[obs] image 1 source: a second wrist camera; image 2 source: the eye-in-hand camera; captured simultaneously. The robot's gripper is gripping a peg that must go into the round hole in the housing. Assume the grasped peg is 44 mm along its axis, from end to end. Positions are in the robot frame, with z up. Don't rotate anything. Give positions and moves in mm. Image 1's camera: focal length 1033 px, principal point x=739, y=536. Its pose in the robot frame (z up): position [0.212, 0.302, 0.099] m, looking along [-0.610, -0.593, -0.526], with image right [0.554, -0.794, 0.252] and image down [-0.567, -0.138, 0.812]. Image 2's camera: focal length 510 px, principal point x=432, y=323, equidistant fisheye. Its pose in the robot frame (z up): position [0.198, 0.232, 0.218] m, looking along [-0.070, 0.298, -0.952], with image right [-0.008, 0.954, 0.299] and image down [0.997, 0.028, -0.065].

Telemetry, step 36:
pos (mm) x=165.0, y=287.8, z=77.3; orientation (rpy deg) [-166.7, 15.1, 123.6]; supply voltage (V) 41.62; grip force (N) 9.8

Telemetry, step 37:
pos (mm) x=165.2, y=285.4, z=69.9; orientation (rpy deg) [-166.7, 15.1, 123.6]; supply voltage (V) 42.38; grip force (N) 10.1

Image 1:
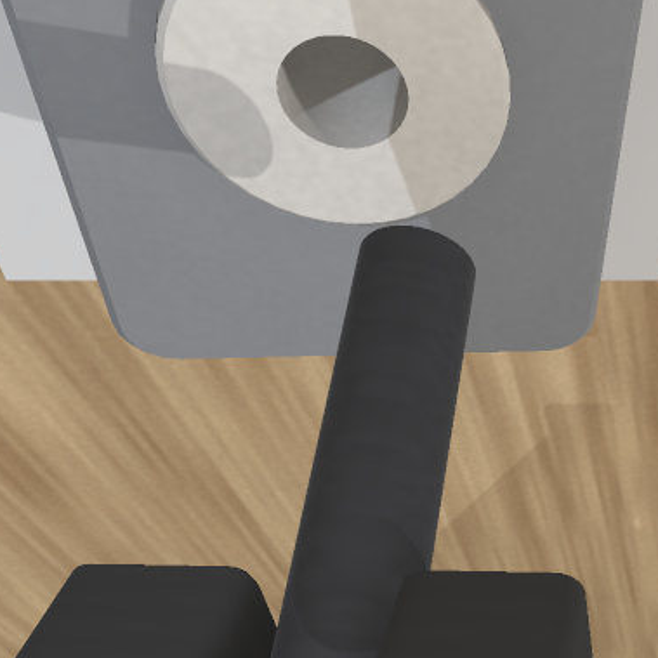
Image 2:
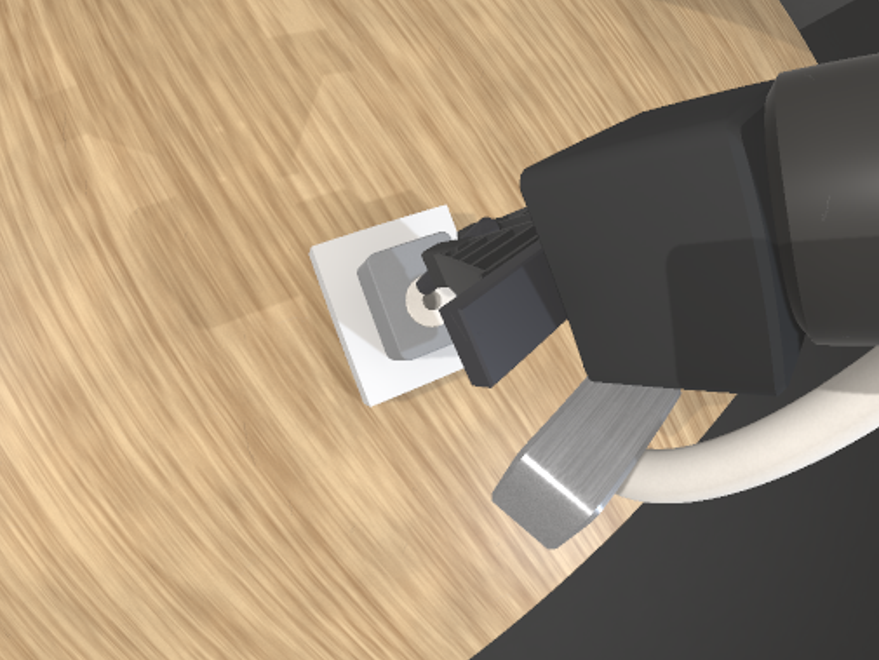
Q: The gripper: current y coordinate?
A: 285.4

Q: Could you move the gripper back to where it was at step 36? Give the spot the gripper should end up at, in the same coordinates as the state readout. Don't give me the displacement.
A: x=165.0, y=287.8, z=77.3

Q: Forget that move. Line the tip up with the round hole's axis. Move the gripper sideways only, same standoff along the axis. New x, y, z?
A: x=169.2, y=290.7, z=69.9
